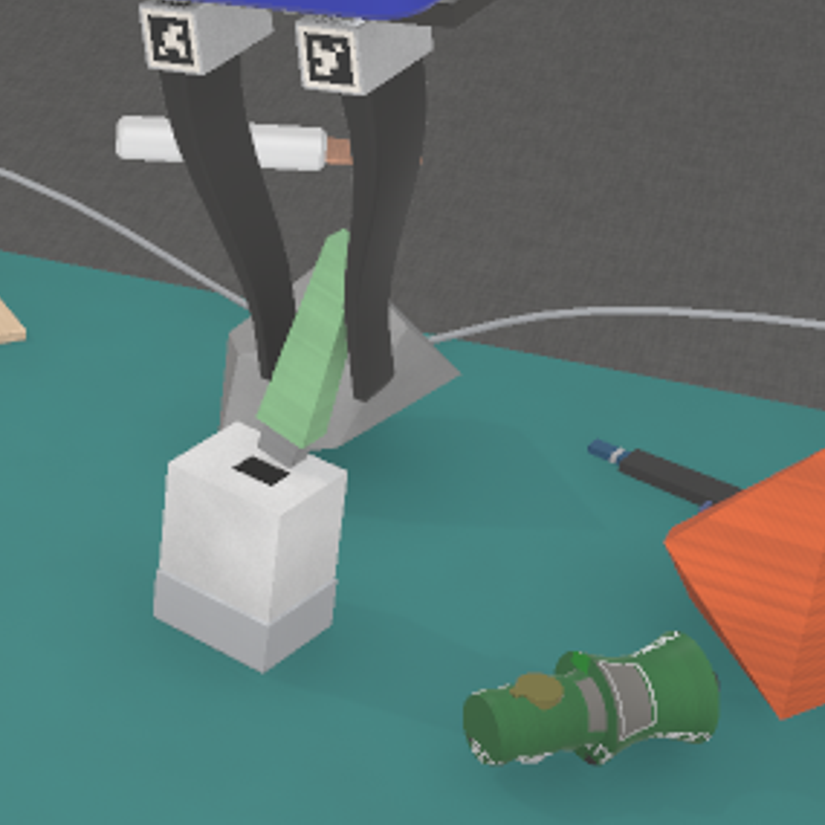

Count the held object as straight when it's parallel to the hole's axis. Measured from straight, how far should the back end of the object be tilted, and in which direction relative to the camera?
7°, away from the camera
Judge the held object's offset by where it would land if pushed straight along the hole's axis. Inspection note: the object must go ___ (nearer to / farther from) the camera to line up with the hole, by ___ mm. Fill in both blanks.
Nearer to, 7.7 mm
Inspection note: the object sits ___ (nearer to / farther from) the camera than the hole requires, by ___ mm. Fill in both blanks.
Farther from, 7.7 mm
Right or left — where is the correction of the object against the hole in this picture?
Left
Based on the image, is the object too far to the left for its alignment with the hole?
No
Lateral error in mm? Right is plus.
4.6 mm
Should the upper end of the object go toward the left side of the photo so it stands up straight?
Yes
